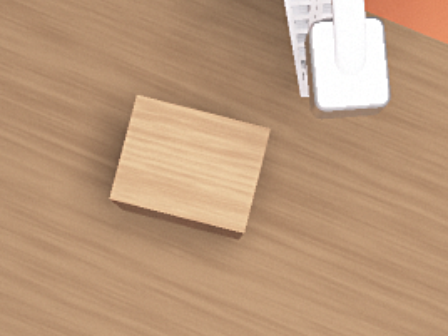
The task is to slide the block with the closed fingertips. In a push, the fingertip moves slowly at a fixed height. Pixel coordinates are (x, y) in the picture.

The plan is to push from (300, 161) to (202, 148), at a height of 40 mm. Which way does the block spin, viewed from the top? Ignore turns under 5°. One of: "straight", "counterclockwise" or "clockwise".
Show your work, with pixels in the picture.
In the picture, it goes mostly left.
The center of mass is at (191, 172).
The push's line passes above the center of mass.
Pushing left, above the center of mass, turns it counterclockwise.
Answer: counterclockwise
